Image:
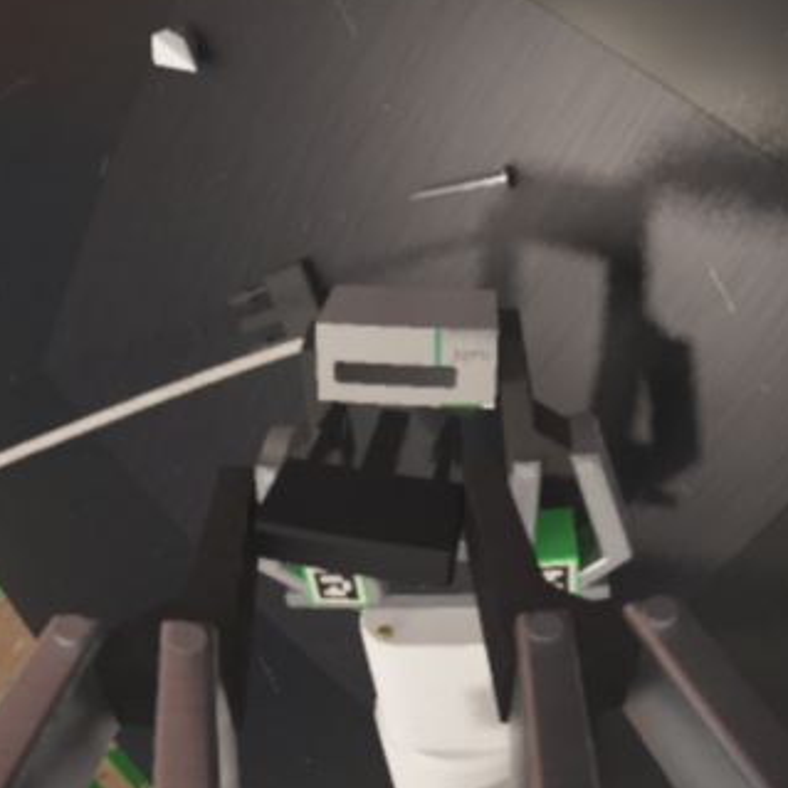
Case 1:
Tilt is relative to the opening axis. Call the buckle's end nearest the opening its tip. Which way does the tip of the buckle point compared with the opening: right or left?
Right

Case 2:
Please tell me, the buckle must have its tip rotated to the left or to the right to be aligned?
To the left.

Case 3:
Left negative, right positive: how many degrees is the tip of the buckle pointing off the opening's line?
3°

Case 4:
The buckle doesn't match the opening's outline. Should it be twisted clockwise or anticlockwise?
anticlockwise

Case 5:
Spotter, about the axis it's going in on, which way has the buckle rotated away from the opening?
Clockwise

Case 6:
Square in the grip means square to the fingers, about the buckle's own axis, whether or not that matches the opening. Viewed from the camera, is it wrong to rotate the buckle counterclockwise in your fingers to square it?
No

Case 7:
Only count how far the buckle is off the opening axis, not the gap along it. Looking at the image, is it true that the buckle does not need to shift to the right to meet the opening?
Yes

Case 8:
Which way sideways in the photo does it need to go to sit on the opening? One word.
left

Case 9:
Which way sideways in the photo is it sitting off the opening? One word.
right

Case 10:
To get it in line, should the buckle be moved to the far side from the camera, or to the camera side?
To the far side from the camera, 6.9 mm.

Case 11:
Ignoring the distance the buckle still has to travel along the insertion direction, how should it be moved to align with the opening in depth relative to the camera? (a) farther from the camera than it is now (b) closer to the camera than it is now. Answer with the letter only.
a

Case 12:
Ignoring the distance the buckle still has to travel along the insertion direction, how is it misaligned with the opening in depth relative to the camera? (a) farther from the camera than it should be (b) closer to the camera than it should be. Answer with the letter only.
b
